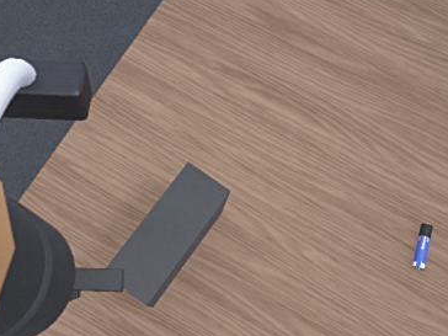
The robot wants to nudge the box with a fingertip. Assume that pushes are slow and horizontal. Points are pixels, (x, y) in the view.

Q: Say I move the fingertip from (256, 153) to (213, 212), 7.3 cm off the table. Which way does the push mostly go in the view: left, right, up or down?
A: down

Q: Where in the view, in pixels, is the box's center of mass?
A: (169, 239)

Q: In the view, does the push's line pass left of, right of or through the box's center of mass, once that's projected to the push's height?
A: Right of it

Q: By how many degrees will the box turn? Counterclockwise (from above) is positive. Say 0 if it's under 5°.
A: -8
